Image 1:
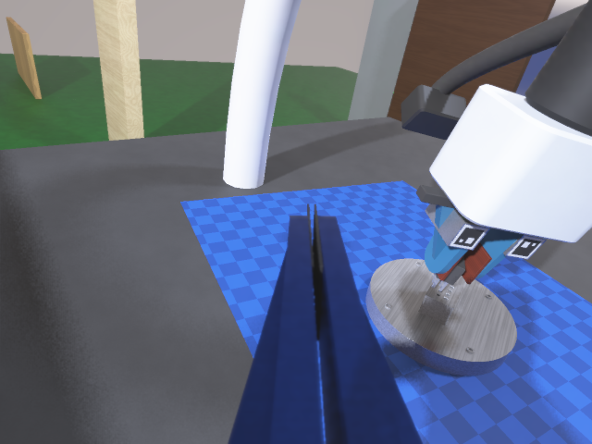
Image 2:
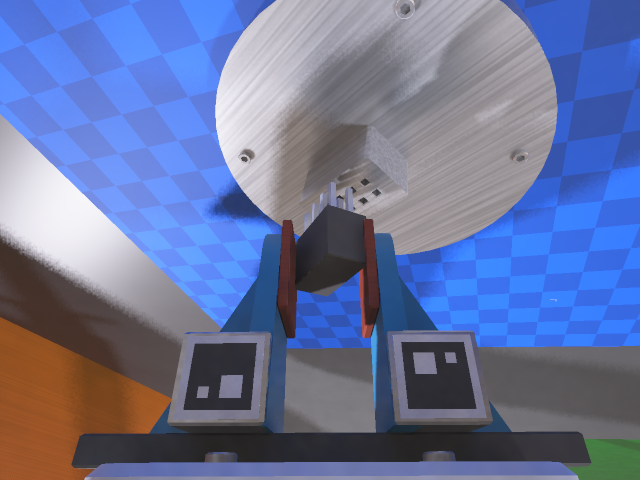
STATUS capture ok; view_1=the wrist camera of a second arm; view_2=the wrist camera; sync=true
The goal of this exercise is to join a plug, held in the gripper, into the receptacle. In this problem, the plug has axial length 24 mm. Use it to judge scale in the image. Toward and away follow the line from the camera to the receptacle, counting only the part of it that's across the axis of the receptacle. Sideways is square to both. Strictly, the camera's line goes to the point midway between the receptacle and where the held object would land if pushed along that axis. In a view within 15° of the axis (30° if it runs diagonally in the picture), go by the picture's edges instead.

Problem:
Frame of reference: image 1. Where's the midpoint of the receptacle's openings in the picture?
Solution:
x=445, y=290
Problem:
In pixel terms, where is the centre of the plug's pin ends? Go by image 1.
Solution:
x=436, y=281
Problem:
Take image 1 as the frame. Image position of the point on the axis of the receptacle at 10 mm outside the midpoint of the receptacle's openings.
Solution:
x=450, y=279
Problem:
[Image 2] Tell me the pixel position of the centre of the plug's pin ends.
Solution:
x=327, y=202
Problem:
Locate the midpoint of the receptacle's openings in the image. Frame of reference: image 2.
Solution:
x=351, y=200
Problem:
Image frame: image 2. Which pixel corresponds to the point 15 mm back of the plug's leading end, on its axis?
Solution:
x=327, y=247
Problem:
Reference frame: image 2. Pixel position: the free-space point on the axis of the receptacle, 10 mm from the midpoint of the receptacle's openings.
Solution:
x=348, y=225
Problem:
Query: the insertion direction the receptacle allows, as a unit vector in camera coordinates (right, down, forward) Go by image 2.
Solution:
[0.14, -0.77, 0.62]
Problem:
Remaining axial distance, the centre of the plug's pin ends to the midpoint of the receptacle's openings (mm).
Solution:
5.2 mm
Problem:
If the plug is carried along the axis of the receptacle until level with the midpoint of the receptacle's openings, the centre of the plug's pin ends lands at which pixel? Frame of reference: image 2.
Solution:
x=329, y=189
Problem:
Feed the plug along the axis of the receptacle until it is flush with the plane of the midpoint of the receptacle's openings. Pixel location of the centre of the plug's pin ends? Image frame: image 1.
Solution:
x=433, y=287
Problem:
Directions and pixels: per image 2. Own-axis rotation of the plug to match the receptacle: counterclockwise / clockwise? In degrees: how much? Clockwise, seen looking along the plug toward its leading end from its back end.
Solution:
16 degrees clockwise
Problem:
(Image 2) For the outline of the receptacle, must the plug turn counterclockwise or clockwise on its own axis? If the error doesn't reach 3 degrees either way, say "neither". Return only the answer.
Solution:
Clockwise
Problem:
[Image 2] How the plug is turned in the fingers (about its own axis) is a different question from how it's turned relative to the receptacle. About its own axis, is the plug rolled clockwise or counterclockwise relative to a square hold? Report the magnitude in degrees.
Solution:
28 degrees clockwise
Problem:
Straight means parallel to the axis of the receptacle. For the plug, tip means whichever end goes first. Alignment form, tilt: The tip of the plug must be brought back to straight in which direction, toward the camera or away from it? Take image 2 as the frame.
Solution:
The tip must be brought back 7° away from the camera.
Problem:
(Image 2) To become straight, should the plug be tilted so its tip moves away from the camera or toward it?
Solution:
It should be tilted so its tip moves away from the camera.
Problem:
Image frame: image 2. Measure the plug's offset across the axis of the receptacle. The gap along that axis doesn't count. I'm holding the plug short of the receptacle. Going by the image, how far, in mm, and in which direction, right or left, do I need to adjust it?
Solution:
6.8 mm, right
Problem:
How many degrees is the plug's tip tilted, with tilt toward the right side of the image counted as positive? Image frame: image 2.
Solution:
-9°
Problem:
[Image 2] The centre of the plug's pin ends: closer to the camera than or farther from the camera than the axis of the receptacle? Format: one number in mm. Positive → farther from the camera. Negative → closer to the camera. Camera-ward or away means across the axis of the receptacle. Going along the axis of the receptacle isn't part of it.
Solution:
-2.7
